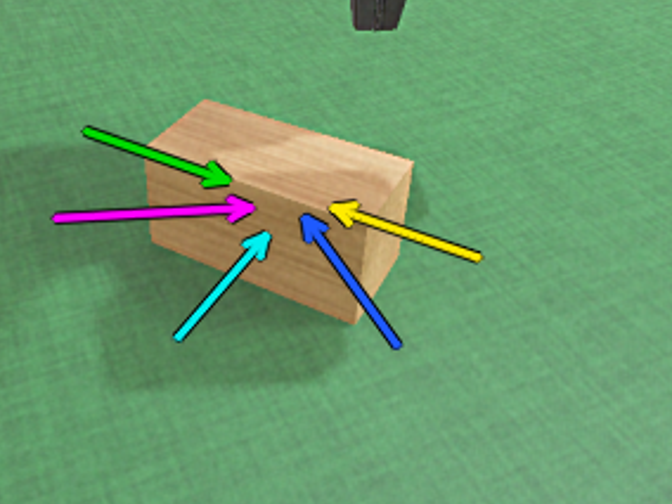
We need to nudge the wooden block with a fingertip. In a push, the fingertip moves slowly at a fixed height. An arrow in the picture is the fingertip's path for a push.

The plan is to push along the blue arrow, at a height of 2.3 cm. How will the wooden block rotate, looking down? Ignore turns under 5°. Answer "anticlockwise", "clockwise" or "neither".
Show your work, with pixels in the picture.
The push goes from (397, 345) to (305, 218).
In the picture, it goes mostly up.
The center of mass is at (274, 204).
The push's line passes right of the center of mass.
Pushing up, right of the center of mass, turns it counterclockwise.
Answer: anticlockwise
